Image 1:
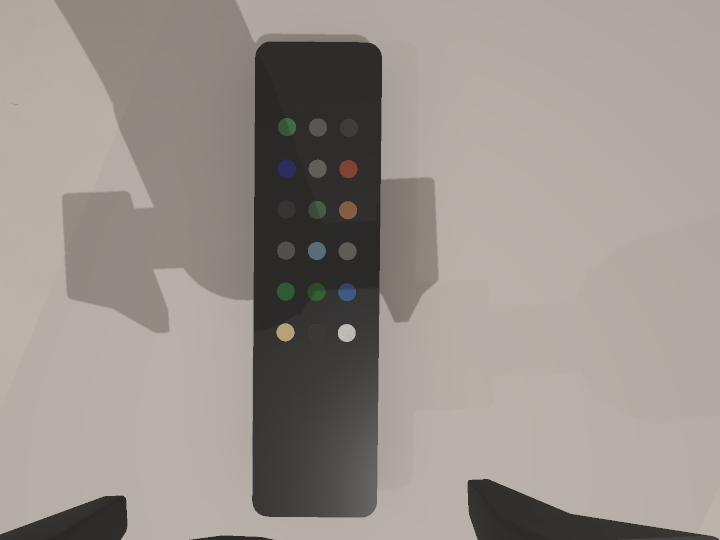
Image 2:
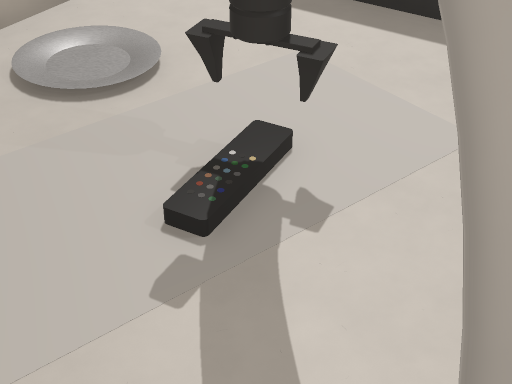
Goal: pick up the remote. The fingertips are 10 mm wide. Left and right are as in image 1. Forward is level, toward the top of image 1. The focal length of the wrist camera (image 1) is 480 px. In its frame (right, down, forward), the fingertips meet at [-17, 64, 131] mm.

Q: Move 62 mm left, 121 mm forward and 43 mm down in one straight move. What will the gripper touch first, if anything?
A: Nothing
